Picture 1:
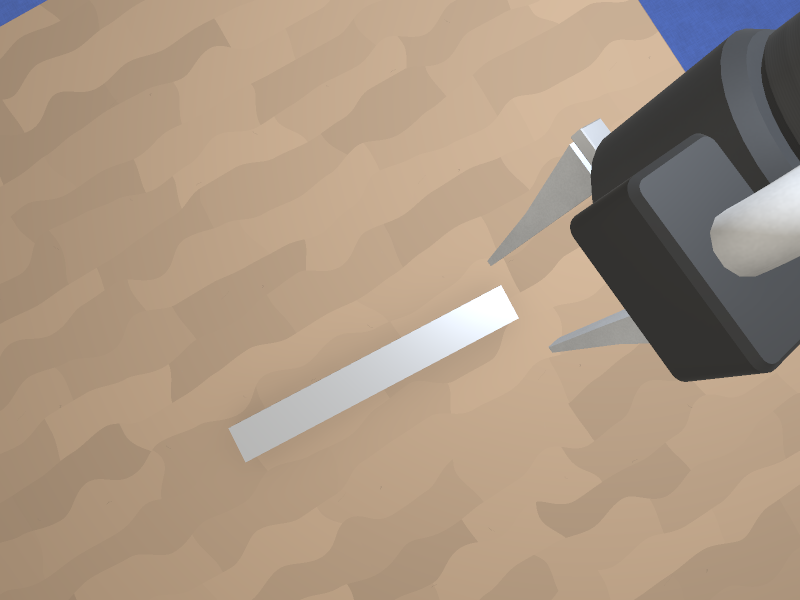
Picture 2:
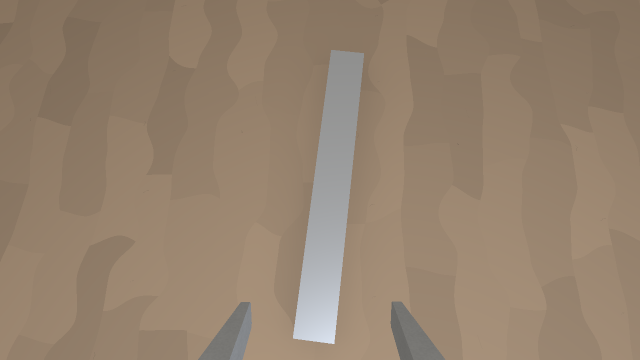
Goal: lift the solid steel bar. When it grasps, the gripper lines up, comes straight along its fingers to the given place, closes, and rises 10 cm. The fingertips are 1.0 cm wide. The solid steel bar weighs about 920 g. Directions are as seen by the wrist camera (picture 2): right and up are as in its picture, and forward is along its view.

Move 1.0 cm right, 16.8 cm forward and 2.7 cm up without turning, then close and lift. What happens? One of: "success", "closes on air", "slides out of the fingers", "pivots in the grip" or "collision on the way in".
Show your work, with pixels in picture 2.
Open fingertips: [301, 205] and [363, 205]
Their height above the table: 1.0 cm
Way in: clear.
The fingers overlap it by 1.0 cm from their tips.
Width at the pads: 3.0 cm
Once gripped, the pads press on it about 5° from head-on.
Weight: about 920 g
Center of mass: [332, 182]
That's more twist than the pads can resist.
Answer: pivots in the grip

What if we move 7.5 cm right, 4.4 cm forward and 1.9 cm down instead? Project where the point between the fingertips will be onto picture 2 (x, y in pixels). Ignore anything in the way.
[479, 321]

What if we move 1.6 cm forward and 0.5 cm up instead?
[321, 285]
